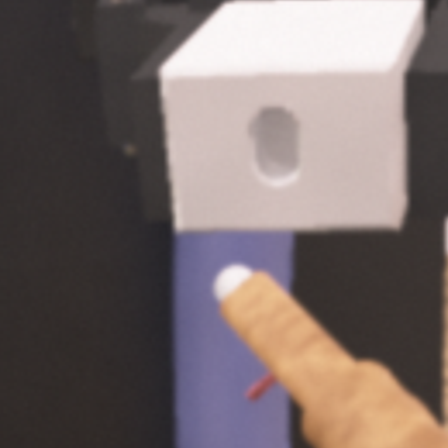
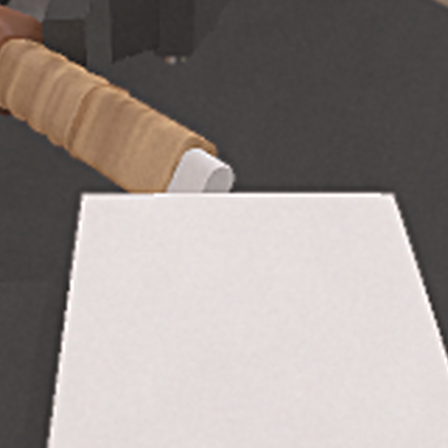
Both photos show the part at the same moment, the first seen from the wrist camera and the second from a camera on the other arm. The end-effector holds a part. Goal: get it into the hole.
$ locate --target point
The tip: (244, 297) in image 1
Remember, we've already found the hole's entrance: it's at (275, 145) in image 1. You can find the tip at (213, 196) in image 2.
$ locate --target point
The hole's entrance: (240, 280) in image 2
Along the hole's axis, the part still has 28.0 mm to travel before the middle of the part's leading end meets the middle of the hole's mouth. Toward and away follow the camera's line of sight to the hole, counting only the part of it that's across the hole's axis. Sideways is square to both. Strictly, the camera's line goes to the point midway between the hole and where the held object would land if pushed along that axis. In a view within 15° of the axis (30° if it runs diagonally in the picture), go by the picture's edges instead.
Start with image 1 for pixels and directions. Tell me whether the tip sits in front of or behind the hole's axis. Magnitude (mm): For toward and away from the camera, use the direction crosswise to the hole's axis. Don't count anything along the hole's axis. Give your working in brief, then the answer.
Image 1: tip at (244, 297), hole at (275, 145)
Image 2: tip at (213, 196), hole at (240, 280)
Let g be the gap along the axis, d the offset away from image 1's camera, and s the offset to the right in image 1
s ≈ 4.8 mm
In image 1 it looks 14.8 mm out along the axis: 0.37 g + 0.93 d - 0.04 s = 14.8
In image 2 it looks 10.2 mm out along the axis: 0.56 g - 0.76 d - 0.34 s = 10.2
Solving: g = 27.9 mm, d = 5.0 mm
Final answer: 5.0 mm behind

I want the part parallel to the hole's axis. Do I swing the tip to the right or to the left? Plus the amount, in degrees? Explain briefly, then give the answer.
Tip at (244, 297)
20 mm back along its center line: (326, 384)
If it were straight, that would be at (198, 394)
The difference has a component of 109.7 px to the right
At about 11.14 px/mm, that's 109.7 / 11.14 = 9.8 mm
Its tail end leans asin(9.8 / 20) = 29° that way, so its tip points to the left
Final answer: 29° right

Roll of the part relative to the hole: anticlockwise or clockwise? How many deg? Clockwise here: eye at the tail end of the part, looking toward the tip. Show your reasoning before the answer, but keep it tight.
Across its tip, its midline runs from (229, 309) to (258, 284)
Matched to the hole, that would run from (226, 302) to (261, 292)
So it's rolled about 30° anticlockwise
Final answer: 30° anticlockwise

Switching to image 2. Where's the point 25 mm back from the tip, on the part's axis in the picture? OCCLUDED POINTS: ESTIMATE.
(108, 129)

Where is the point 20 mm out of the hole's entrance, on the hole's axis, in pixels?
(231, 179)

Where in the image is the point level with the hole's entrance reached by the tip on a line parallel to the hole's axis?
(222, 337)

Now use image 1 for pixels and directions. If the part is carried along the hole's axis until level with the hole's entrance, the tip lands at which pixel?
(292, 197)

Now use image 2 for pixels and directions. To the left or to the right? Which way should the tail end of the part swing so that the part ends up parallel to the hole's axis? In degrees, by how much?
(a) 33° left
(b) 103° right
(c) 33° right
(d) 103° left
c

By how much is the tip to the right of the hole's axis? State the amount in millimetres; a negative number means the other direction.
-2.2

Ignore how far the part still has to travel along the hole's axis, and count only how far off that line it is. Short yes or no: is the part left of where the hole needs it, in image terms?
Yes
